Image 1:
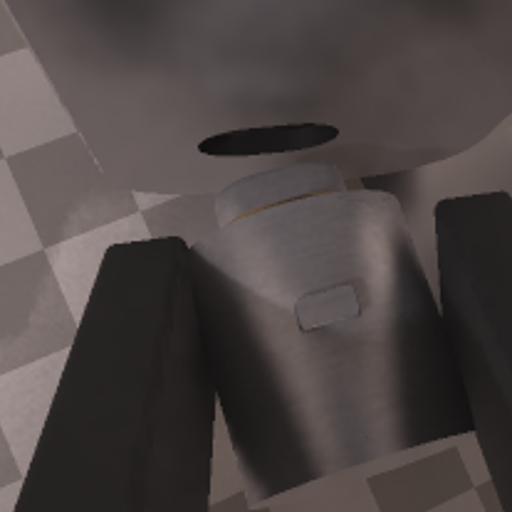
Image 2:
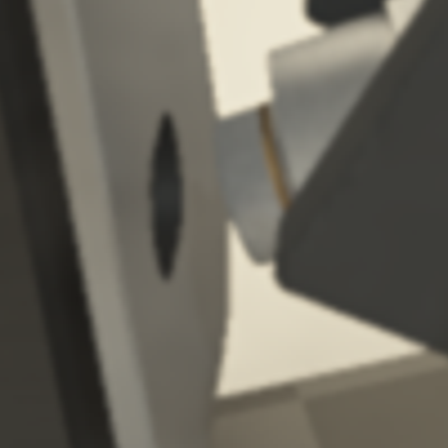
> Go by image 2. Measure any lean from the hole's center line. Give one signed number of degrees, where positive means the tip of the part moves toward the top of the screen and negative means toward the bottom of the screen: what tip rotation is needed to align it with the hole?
15.0
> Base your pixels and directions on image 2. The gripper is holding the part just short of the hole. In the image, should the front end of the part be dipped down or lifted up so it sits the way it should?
up
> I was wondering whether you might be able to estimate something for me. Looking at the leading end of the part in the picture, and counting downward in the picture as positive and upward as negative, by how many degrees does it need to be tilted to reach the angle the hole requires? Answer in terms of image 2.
-15.0°
